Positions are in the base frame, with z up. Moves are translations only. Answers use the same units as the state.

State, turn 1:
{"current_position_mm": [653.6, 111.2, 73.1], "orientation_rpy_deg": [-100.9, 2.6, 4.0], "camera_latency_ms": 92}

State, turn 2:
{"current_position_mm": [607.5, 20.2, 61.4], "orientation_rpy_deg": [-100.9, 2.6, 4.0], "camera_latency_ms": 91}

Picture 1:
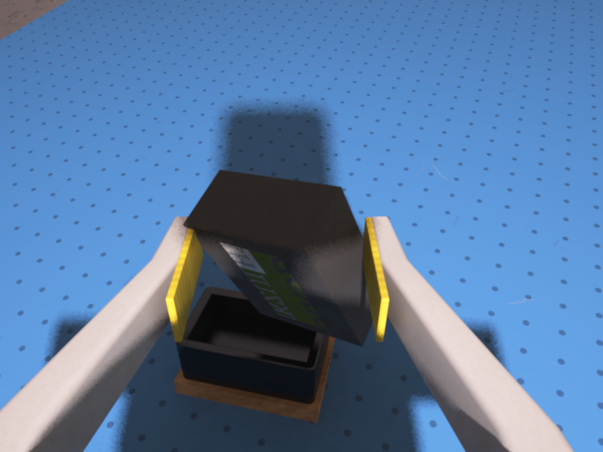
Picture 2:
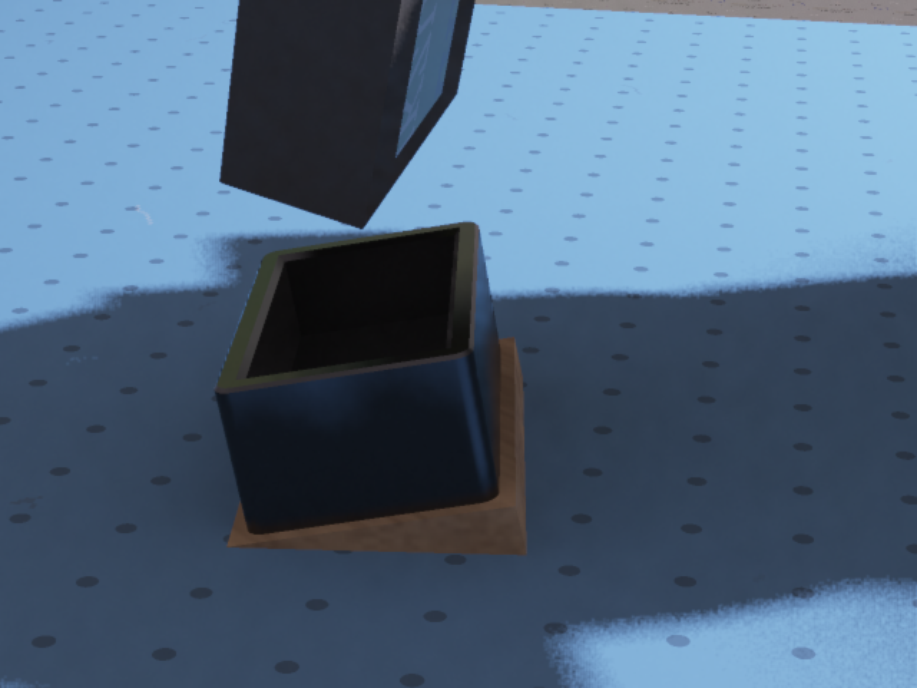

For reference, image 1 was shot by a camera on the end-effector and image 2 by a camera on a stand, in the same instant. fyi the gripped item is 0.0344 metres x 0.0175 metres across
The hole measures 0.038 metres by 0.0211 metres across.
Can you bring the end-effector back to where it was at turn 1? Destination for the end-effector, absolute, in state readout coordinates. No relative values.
[653.6, 111.2, 73.1]
